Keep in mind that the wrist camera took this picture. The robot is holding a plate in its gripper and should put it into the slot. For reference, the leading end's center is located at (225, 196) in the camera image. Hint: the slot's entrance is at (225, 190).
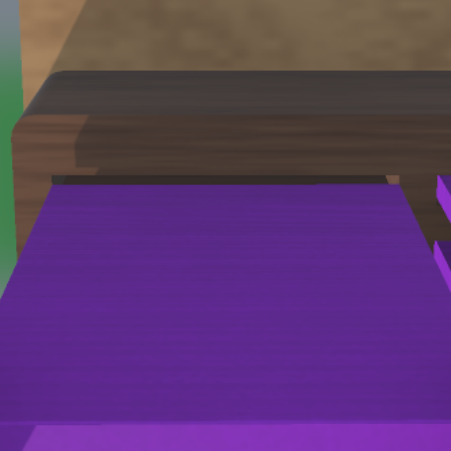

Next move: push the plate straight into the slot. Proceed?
Yes. It's lined up and straight, so push it straight in.
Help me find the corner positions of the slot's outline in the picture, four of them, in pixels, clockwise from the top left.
(51, 175), (399, 175), (398, 205), (52, 205)
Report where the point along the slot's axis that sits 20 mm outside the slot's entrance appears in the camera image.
(225, 252)
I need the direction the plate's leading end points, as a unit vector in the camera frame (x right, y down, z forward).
[-0.01, -0.23, 0.97]
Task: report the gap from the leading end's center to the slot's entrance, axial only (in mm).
2.2 mm
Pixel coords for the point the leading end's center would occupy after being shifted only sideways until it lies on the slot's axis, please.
(225, 196)
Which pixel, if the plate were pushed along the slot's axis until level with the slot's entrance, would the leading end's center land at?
(225, 190)
